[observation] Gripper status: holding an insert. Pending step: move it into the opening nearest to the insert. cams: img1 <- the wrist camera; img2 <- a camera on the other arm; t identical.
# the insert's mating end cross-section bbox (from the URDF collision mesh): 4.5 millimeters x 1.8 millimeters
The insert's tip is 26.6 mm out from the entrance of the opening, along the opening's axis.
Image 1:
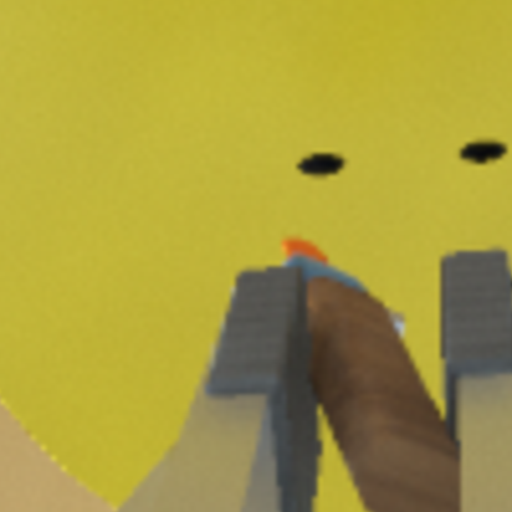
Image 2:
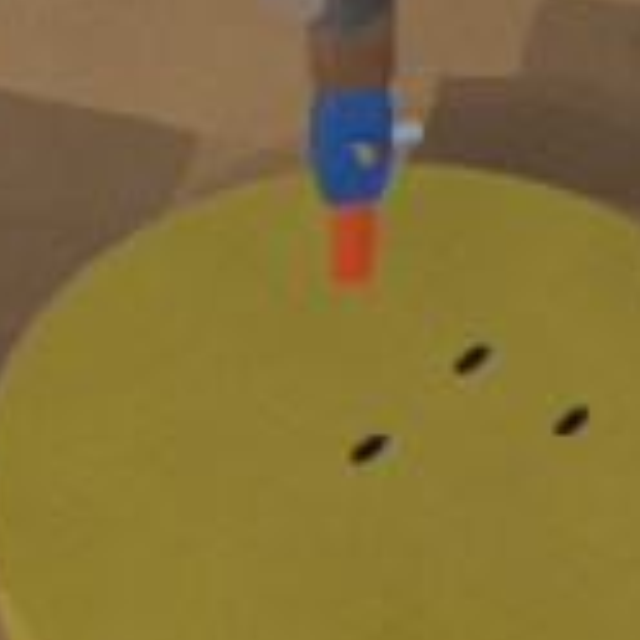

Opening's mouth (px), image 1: [321, 164]
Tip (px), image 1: [303, 250]
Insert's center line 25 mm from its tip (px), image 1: [339, 325]
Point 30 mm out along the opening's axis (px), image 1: [302, 265]
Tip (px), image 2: [351, 278]
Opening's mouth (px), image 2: [368, 448]
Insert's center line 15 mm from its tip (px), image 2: [351, 151]
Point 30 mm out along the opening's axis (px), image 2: [351, 255]
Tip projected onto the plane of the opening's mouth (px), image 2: [366, 448]
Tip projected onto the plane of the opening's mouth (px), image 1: [320, 163]
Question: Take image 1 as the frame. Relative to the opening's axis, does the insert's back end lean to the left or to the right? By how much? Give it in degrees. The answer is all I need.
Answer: Right, 9.0 deg
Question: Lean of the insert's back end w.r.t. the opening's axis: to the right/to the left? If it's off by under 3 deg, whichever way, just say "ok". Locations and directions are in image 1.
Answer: Right
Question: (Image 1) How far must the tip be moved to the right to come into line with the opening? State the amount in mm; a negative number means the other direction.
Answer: 0.1
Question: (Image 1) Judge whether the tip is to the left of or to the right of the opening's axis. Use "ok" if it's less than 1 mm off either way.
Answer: ok
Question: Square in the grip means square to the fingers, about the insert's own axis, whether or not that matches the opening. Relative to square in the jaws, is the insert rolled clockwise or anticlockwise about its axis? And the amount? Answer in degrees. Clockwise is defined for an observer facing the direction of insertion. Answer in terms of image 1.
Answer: Unclear from this view: probably between 39.0 deg clockwise and 10.0 deg clockwise. I'd look again from closer, or from another side.
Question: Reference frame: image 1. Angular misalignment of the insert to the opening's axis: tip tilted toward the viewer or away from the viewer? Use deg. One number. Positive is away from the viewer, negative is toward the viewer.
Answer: 8.0
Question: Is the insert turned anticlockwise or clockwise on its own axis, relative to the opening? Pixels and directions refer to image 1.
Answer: Clockwise
